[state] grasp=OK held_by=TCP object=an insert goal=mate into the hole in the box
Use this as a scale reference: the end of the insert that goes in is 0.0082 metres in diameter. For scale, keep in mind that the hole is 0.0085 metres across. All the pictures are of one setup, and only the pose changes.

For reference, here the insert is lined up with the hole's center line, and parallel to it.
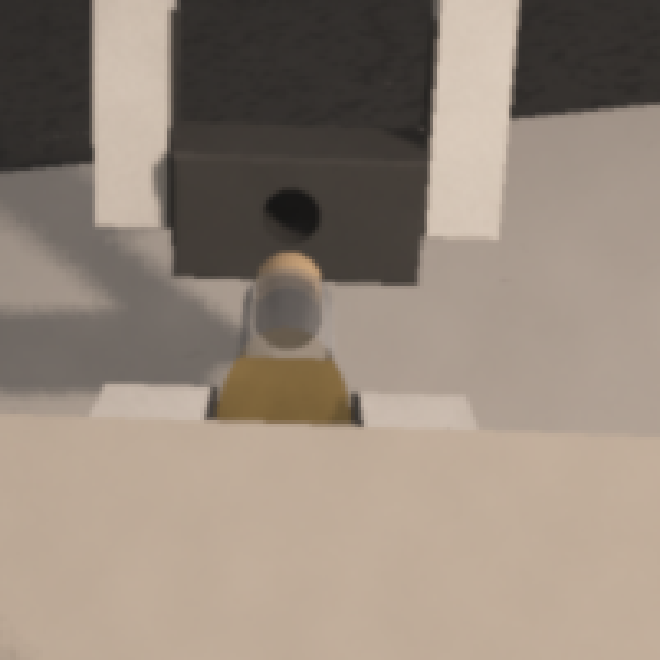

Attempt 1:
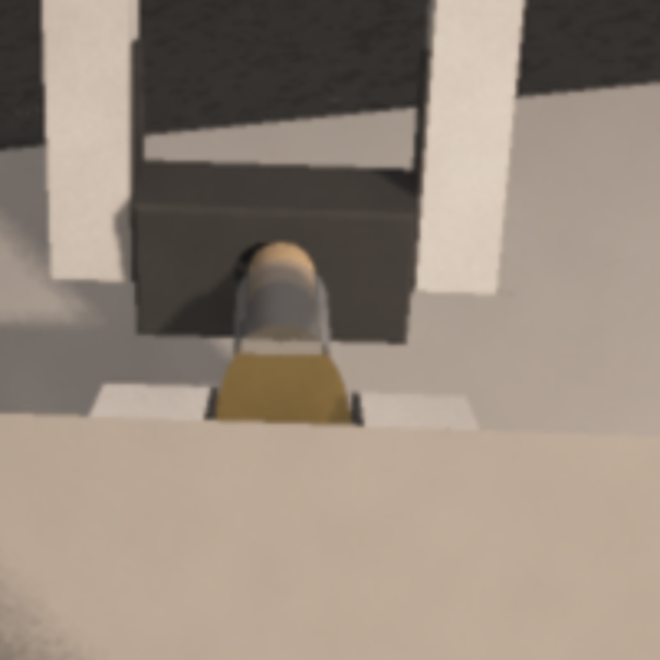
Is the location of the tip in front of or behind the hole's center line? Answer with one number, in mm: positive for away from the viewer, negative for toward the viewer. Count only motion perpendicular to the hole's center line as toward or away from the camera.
-2
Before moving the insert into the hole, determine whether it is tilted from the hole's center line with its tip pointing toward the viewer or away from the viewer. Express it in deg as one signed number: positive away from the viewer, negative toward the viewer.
1
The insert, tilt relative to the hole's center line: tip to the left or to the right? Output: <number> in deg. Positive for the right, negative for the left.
-1
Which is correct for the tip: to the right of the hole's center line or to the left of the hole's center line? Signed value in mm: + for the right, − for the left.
2
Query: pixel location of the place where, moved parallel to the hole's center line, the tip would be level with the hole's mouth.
(281, 261)
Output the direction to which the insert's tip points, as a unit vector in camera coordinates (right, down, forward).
[0.00, -0.52, 0.85]

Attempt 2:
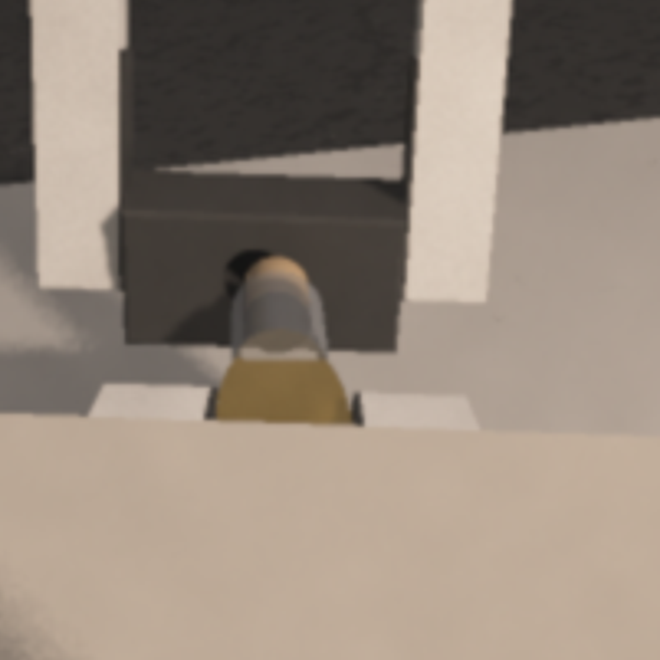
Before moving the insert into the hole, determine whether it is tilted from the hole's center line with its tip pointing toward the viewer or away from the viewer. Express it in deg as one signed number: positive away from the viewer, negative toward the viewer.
2
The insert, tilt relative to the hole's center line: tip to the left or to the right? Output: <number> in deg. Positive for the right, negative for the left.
-2
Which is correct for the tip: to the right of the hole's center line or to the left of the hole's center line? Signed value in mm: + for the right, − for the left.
3
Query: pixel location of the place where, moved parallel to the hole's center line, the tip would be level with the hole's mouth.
(276, 280)
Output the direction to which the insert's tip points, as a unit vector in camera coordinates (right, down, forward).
[-0.02, -0.47, 0.88]

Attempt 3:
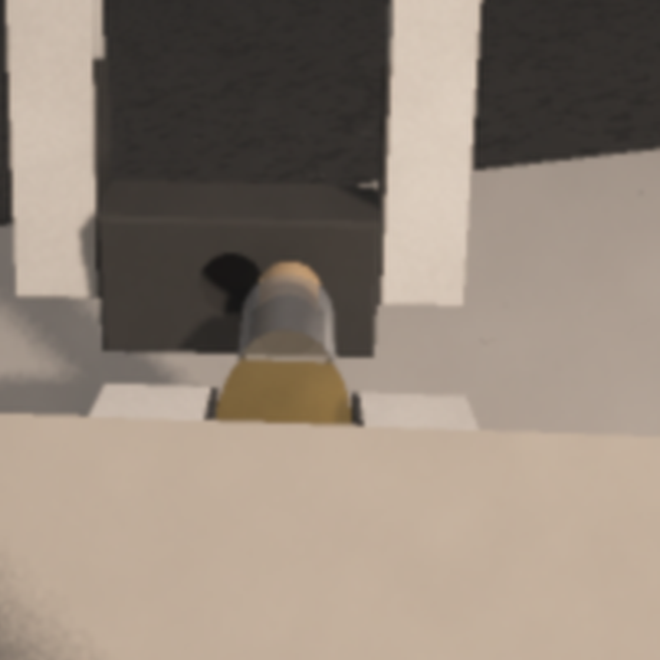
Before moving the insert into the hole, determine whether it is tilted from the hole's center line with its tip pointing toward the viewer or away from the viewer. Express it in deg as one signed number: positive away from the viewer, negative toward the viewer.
0
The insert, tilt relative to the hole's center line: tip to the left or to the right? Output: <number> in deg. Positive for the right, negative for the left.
0
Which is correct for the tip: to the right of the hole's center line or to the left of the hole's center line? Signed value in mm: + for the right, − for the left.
8
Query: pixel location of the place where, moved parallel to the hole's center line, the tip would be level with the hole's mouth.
(289, 285)
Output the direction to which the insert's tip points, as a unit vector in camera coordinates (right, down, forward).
[0.02, -0.46, 0.89]

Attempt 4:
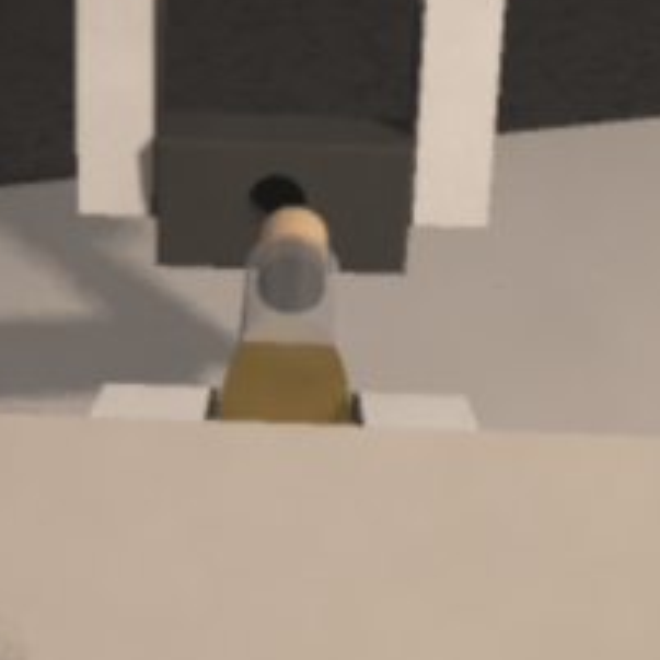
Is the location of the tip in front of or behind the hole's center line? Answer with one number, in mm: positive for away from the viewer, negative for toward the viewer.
-4
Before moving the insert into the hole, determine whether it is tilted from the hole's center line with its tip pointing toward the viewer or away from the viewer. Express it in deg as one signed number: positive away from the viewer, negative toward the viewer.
-12
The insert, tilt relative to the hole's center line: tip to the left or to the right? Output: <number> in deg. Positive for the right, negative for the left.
0
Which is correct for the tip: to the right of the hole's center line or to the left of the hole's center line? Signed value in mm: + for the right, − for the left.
2
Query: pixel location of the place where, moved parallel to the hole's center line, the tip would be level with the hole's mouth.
(295, 180)
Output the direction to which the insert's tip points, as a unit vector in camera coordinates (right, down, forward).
[0.04, -0.63, 0.77]

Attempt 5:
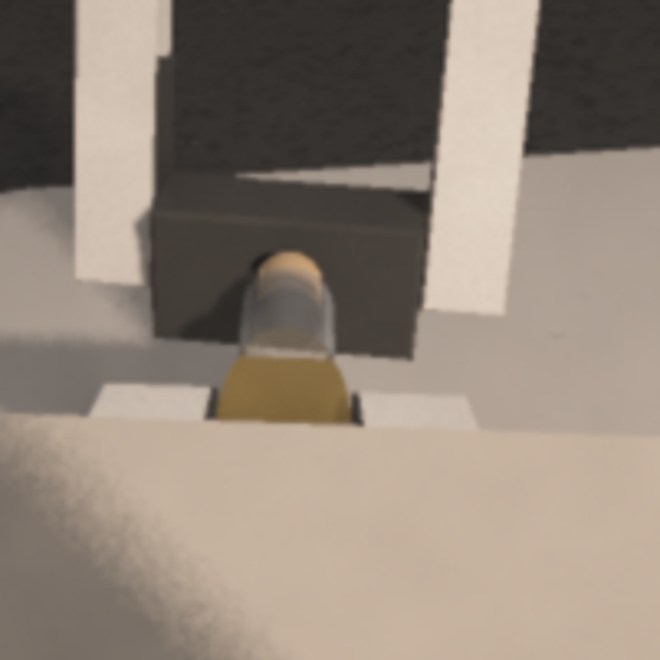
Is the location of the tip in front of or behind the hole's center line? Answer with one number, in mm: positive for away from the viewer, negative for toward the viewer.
-4
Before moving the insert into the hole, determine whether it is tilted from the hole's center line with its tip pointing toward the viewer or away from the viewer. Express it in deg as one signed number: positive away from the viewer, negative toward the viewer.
2
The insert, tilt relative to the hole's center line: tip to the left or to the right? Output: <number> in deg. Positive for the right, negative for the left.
-6
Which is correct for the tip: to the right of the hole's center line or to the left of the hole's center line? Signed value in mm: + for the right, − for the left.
2
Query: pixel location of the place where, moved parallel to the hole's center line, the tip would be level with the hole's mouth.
(295, 259)
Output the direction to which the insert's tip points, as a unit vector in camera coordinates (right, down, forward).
[0.02, -0.49, 0.87]

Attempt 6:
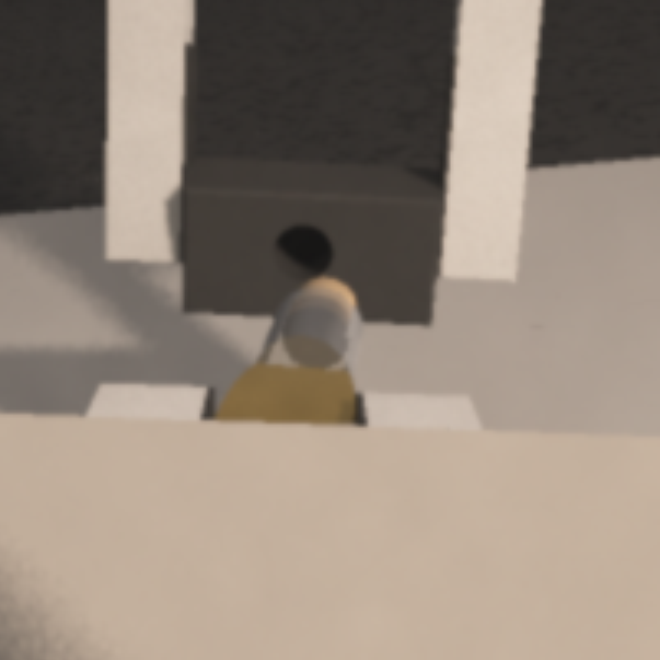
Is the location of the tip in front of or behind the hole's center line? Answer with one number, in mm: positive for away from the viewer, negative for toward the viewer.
0
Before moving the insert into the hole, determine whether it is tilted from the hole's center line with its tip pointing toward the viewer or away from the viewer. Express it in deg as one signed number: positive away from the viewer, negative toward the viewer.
3
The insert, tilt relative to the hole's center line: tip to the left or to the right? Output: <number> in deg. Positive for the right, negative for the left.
4
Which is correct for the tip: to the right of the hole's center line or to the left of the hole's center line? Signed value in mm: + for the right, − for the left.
4
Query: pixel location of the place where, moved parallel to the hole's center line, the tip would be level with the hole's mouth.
(329, 257)
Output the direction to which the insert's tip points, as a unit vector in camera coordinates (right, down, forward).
[0.14, -0.40, 0.90]

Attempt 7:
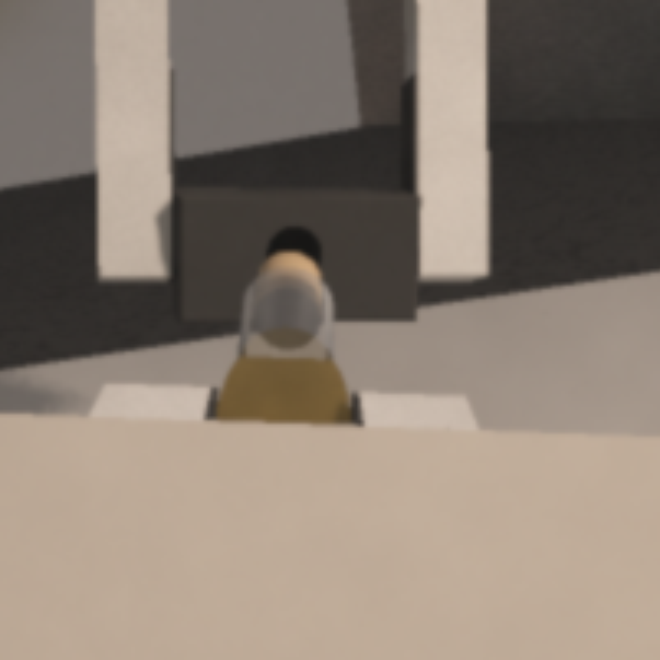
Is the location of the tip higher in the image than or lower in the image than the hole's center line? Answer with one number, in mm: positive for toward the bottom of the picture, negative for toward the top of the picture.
0
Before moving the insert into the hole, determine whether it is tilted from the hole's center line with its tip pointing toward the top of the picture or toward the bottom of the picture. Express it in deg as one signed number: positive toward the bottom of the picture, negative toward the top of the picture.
-15
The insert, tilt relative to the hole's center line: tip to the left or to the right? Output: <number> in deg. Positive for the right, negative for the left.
8
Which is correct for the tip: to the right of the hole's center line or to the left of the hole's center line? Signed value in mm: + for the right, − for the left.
-4
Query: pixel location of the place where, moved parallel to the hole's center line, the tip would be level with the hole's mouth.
(264, 255)
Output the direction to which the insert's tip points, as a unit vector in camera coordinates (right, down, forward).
[0.02, -0.49, 0.87]
